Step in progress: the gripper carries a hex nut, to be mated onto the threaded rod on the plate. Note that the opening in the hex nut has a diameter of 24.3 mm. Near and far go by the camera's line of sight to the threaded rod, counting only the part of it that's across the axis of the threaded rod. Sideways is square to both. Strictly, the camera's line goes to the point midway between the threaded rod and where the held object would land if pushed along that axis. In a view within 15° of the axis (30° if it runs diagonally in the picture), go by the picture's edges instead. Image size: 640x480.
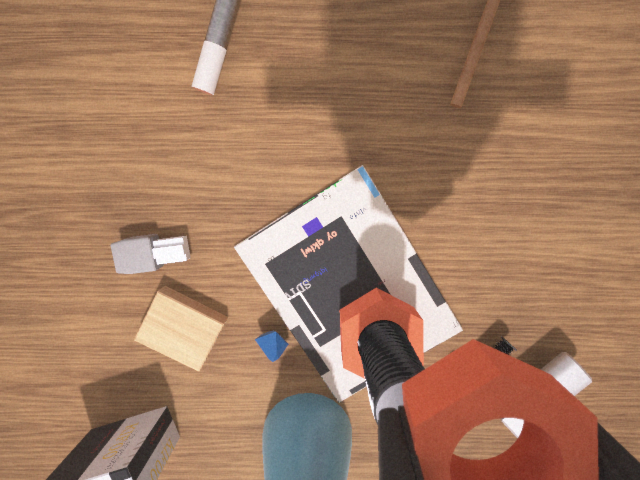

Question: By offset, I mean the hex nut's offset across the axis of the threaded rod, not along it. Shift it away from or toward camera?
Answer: Away
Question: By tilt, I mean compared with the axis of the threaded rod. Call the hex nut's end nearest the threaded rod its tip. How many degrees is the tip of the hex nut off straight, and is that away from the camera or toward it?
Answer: 3.0°, away from the camera
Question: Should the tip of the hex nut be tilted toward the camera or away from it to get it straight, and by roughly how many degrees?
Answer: Toward the camera, 3.0°
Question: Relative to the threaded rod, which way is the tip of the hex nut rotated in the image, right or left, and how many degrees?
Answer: Right, 2.6 degrees
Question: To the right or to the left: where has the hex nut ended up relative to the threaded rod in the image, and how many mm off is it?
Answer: To the right, 17.7 mm
